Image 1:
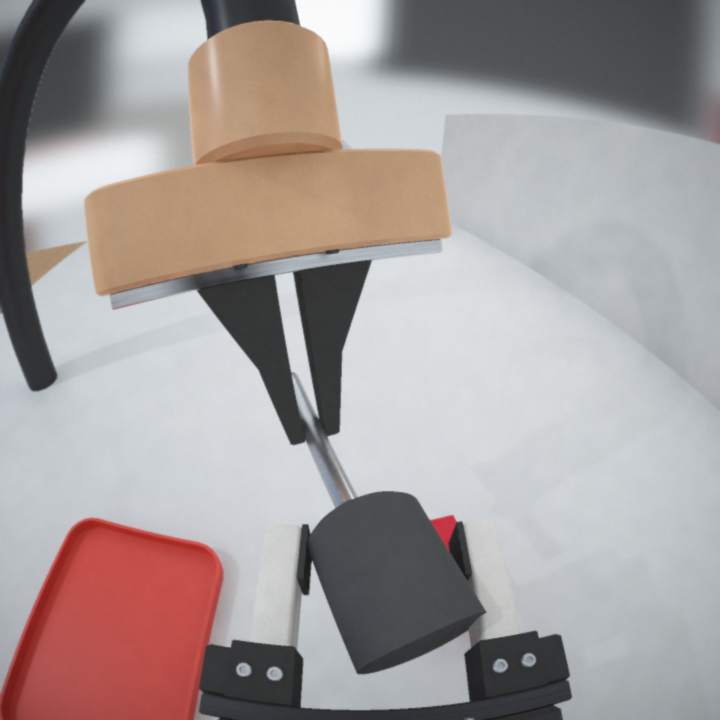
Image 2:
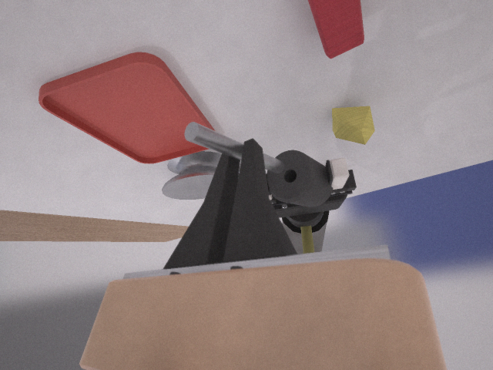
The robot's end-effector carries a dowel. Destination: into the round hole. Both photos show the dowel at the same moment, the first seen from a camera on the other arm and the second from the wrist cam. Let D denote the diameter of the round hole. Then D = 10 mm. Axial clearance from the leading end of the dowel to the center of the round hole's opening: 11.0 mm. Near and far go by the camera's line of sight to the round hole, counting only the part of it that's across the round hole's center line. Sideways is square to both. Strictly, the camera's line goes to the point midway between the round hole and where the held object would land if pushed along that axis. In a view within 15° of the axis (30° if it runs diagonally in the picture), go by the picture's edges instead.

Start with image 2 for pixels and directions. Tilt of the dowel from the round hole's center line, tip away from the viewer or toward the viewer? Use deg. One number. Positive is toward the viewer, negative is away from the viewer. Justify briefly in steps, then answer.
If it were straight, the dowel would be seen about 31° from end-on
It's seen about 32° from end-on
Its back end leans 32 - 31 = 1° away from the viewer, so its tip points toward the viewer
Answer: 1

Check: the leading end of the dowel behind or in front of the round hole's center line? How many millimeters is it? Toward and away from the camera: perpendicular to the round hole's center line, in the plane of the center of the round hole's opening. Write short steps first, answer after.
Image 2: tip at [278, 166], round hole at [290, 175]
Image 1: tip at [348, 507], round hole at [368, 520]
Let g be the gap along the axis, d the offset away from image 2's camera, and s the offset downward in image 2
s ≈ -2.8 mm
In image 2 it looks 10.0 mm out along the axis: 0.46 g + 0.89 d + 0.01 s = 10.0
In image 1 it looks 7.5 mm out along the axis: 0.88 g - 0.17 d + 0.43 s = 7.5
Solving: g = 11.0 mm, d = 5.6 mm
Answer: Behind, 5.6 mm
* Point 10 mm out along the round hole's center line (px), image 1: [357, 498]
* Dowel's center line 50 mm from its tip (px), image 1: [307, 419]
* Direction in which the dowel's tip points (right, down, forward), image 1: [0.39, 0.52, -0.76]
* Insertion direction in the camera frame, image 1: [0.36, 0.54, -0.76]
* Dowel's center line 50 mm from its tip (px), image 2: [234, 148]
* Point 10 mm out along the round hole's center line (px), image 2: [284, 173]
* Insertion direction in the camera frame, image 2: [0.57, 0.14, 0.81]
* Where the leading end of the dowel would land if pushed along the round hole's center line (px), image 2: [285, 169]
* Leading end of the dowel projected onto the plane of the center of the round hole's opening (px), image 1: [359, 531]

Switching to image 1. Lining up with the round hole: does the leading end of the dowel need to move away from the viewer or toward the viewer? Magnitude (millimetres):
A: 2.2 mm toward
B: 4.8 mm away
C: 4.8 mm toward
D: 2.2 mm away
C

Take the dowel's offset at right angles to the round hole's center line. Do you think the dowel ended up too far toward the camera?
No

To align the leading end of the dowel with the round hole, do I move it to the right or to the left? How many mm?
Right, 4.0 mm

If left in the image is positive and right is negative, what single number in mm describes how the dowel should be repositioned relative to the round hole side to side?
-4.0 mm
